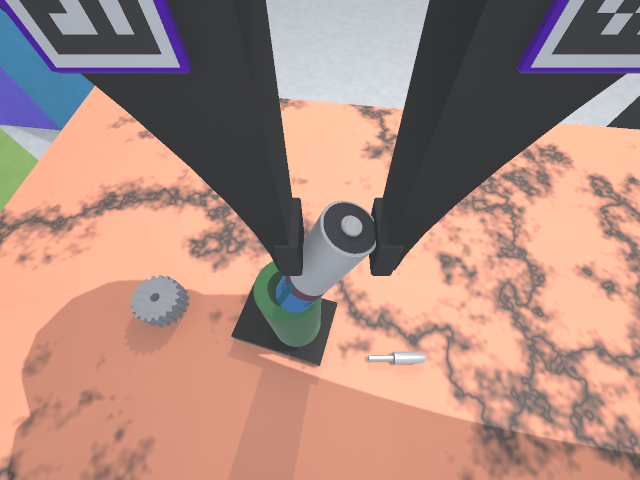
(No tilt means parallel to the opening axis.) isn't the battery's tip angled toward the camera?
no

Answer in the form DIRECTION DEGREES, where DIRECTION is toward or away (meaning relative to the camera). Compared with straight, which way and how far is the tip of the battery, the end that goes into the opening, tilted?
away 5

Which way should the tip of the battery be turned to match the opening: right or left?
Right

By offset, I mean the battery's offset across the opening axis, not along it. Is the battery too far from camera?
No

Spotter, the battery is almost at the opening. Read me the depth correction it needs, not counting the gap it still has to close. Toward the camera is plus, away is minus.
-5.0 mm

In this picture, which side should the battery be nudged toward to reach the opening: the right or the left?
It should be nudged toward the left.
